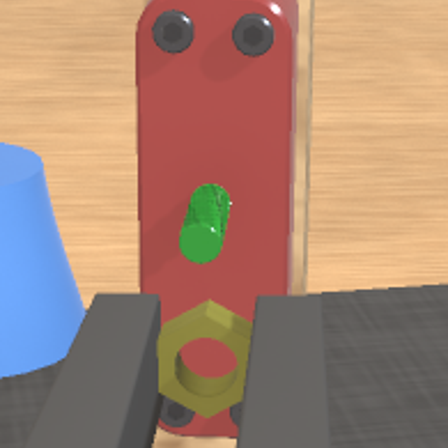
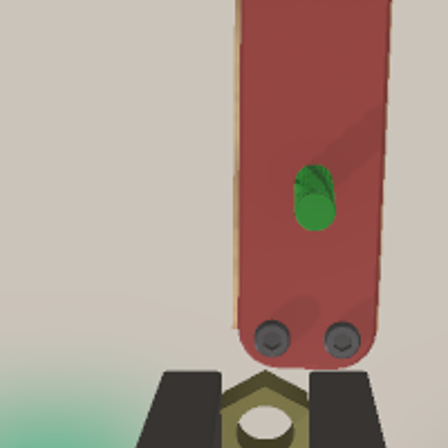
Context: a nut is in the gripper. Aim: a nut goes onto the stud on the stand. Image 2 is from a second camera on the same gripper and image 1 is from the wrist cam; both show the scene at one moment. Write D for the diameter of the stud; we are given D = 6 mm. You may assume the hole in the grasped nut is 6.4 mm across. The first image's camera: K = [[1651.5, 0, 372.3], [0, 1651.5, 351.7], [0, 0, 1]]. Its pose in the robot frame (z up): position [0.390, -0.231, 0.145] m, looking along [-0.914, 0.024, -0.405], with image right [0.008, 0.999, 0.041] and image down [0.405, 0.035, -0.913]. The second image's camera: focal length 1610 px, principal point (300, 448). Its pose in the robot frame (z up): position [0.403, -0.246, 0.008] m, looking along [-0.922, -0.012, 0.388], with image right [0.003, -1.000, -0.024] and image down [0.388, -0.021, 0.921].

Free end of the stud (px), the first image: (200, 244)
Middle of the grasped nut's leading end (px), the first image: (210, 349)
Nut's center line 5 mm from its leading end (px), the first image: (206, 367)
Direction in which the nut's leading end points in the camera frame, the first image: [0.00, -0.36, 0.93]
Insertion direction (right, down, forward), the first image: [-0.01, -0.41, 0.91]
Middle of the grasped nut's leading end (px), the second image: (265, 413)
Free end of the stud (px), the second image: (315, 211)
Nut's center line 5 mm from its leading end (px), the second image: (265, 432)
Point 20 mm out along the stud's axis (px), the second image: (316, 250)
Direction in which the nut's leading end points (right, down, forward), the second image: [-0.01, -0.43, 0.90]
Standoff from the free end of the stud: 55.5 mm
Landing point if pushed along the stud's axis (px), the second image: (272, 272)
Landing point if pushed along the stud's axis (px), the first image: (244, 181)

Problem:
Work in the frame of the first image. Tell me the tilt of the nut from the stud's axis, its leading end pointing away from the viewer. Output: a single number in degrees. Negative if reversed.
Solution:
2

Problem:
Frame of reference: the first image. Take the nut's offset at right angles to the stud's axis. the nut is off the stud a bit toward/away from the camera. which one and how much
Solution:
toward, 10.2 mm

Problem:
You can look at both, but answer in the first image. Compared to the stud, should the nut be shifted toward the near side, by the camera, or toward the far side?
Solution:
Toward the far side, 10.2 mm.

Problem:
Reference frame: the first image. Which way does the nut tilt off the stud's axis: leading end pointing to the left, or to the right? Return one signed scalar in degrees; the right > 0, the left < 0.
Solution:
1

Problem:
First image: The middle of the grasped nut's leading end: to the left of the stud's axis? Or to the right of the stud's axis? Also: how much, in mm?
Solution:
4.0 mm right

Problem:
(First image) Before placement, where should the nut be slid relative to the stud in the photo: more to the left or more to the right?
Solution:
It should be slid more to the left.
